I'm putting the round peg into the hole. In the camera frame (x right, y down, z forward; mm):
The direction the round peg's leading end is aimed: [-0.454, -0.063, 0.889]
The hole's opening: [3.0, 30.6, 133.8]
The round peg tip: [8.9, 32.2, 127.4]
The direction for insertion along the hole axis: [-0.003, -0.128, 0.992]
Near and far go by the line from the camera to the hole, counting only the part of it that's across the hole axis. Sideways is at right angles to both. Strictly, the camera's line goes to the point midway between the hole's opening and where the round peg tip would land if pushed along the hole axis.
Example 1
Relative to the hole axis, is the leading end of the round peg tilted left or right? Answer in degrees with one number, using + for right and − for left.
-27
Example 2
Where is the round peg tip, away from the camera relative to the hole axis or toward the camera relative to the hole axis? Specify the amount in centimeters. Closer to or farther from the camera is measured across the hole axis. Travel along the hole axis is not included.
Away, 0.15 cm
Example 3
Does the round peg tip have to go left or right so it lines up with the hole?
Left
